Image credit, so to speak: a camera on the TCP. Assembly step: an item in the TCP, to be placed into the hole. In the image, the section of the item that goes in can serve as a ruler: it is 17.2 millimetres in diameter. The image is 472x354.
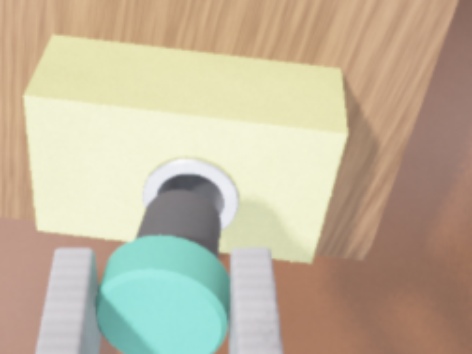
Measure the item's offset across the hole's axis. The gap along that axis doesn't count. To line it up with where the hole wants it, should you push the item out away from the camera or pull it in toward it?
Push out
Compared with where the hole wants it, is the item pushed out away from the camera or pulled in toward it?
Pulled in
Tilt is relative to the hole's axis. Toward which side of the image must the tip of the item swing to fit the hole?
Left
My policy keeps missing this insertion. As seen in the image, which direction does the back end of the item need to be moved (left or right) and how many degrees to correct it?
Right, 3 degrees
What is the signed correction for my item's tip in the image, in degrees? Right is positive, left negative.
-3°
